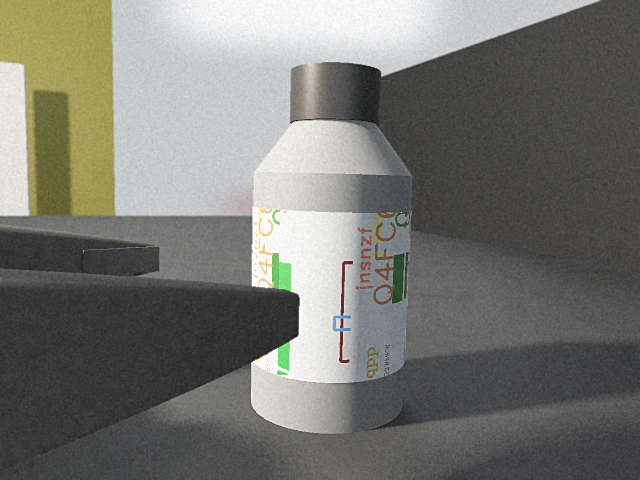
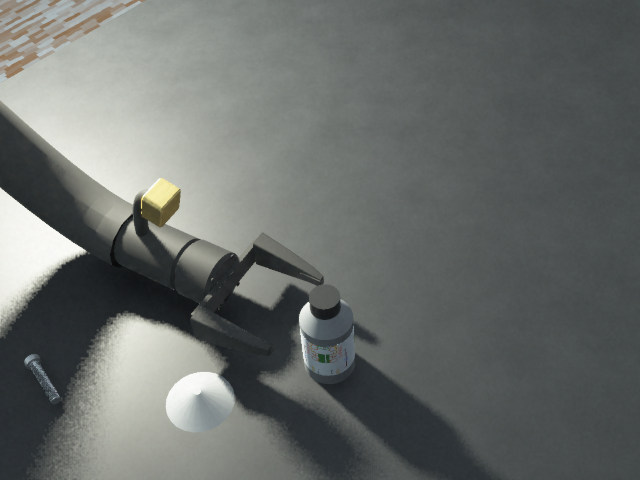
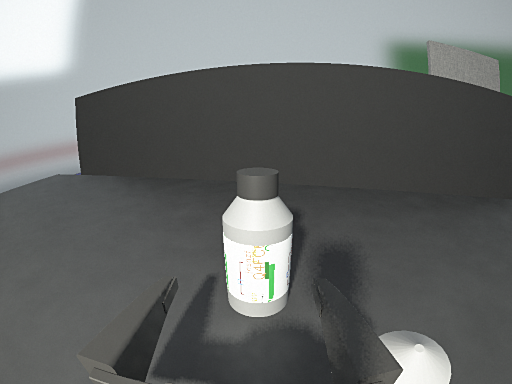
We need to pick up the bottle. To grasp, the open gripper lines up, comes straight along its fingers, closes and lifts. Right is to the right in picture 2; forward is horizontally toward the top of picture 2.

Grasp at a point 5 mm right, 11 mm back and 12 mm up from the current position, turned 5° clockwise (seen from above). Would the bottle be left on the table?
Yes
